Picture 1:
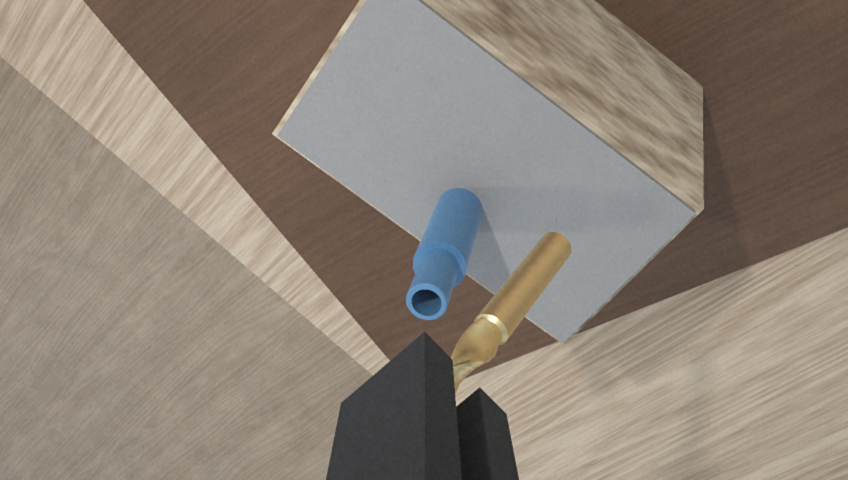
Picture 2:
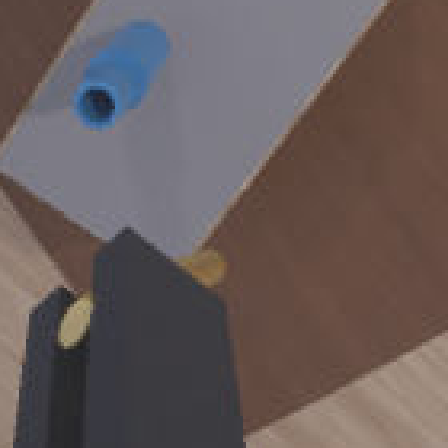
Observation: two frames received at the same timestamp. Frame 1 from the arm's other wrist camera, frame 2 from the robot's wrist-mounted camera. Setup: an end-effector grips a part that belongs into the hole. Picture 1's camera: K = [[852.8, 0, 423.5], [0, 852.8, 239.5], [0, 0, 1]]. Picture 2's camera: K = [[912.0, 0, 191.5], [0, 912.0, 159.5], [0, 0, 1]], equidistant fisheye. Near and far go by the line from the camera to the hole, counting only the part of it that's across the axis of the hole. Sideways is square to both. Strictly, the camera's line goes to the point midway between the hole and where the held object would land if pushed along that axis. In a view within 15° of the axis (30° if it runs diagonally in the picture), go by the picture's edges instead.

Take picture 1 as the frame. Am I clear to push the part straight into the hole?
No. Tilt the part's back end 18° right and 11° to the near side, pivoting on its leading end. Shift the part 0.0260 m left and 0.0285 m to the far side. Then guide it straight in.
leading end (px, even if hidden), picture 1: (557, 244)
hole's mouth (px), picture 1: (426, 302)
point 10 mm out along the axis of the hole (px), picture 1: (418, 324)
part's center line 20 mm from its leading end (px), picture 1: (517, 295)
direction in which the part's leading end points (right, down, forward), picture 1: [0.50, -0.50, 0.71]
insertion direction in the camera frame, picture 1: [0.18, -0.44, 0.88]
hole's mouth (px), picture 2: (96, 105)
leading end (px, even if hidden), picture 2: (208, 266)
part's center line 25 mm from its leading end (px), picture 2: (176, 280)
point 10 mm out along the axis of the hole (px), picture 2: (85, 119)
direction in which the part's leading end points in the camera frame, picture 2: [0.25, 0.01, 0.97]
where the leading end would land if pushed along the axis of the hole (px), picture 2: (213, 245)
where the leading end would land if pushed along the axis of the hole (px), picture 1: (559, 225)
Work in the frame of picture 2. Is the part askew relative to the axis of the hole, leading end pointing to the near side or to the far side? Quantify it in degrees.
15° to the far side
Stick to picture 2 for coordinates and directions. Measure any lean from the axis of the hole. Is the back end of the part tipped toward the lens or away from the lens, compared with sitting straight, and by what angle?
Toward the lens, 15°
